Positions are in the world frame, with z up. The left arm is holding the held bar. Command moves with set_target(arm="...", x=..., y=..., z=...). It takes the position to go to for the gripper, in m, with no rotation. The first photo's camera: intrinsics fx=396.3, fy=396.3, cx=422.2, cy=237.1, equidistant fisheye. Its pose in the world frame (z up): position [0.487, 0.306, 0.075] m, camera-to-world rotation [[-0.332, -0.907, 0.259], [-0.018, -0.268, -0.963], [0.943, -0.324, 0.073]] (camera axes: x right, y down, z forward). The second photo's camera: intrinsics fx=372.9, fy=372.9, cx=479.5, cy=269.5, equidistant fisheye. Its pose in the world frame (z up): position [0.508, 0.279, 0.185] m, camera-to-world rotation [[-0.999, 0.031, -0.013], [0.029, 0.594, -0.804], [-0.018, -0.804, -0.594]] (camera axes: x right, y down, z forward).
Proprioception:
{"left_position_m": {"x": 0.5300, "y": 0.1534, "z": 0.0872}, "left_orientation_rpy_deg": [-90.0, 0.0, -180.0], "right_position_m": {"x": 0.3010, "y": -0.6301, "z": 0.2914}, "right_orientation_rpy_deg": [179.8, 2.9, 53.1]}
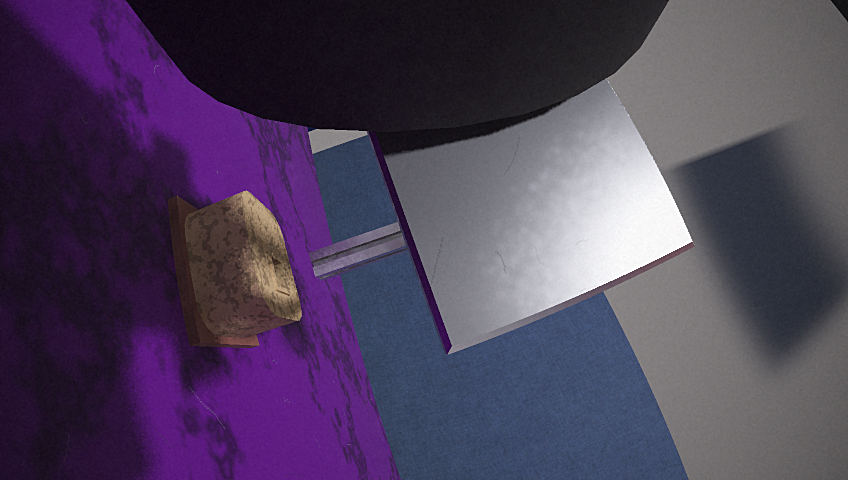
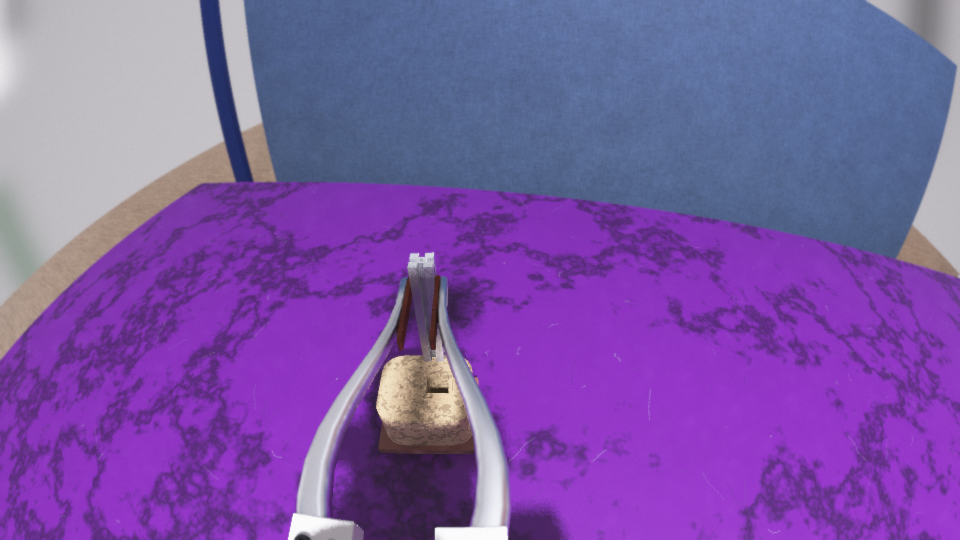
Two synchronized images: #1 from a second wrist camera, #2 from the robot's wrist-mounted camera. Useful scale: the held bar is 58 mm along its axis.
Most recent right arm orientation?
[179.8, 2.9, 53.1]
